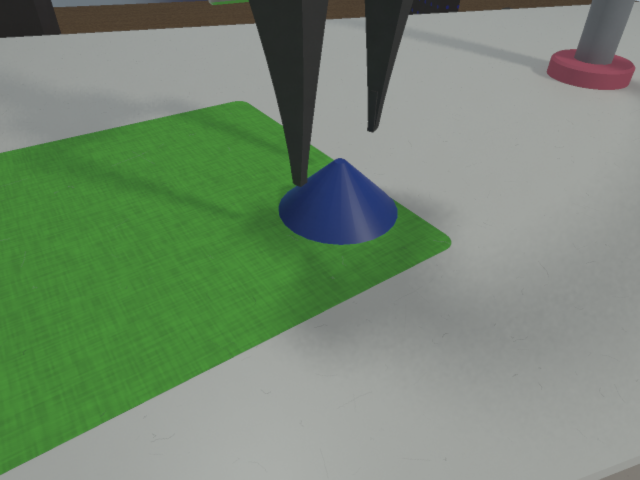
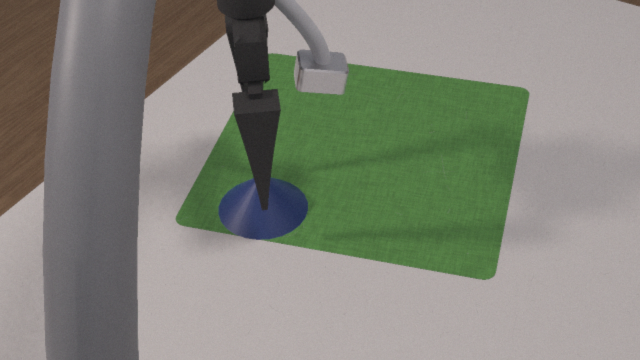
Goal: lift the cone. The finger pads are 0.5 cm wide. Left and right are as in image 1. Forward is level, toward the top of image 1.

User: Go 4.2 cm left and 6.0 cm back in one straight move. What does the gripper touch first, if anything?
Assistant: Nothing
